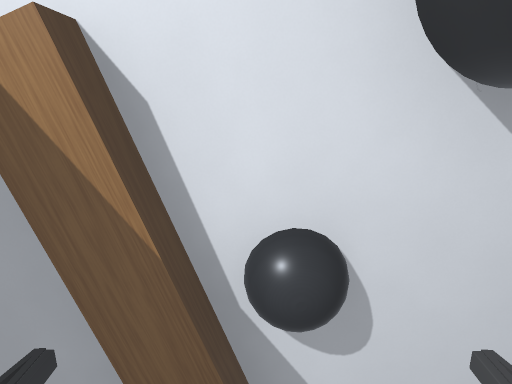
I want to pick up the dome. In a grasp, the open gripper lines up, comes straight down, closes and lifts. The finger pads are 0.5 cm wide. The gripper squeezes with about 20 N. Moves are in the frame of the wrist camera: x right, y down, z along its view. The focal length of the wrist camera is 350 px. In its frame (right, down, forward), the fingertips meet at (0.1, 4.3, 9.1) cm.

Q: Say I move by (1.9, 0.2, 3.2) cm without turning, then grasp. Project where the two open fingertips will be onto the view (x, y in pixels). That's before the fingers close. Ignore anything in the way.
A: (161, 319) and (466, 320)

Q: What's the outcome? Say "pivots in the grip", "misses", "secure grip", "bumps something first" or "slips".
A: misses
